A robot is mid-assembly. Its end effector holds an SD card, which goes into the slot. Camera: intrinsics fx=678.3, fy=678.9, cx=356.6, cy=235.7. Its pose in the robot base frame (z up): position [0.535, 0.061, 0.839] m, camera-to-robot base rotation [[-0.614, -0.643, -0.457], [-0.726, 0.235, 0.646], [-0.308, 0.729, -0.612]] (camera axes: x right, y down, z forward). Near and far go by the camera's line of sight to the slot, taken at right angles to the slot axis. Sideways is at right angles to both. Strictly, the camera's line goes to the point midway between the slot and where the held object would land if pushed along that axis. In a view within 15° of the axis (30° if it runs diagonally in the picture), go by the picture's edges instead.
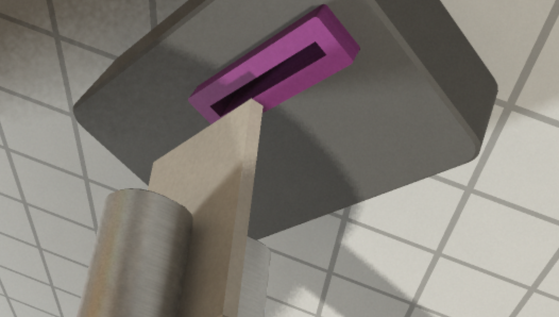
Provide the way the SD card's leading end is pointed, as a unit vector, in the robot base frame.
[0.33, 0.08, -0.94]
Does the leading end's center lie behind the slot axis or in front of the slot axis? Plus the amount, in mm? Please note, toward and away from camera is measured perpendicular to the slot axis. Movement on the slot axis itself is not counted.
behind, 8.6 mm
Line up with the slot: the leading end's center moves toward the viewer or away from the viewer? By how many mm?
toward, 8.6 mm
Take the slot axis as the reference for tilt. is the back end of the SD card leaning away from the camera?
yes
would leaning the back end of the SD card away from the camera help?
no
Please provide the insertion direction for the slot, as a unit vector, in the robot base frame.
[0.00, 0.00, -1.00]
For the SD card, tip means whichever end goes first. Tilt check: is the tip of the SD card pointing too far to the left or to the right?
left
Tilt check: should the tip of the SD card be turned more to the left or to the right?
right
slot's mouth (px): [263, 82]
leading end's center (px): [204, 134]
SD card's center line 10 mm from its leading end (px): [195, 192]
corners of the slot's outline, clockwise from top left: [209, 106], [315, 41], [326, 55], [220, 117]
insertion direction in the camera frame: [0.31, -0.73, 0.61]
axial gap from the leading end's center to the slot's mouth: 7.5 mm
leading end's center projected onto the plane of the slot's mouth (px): [226, 103]
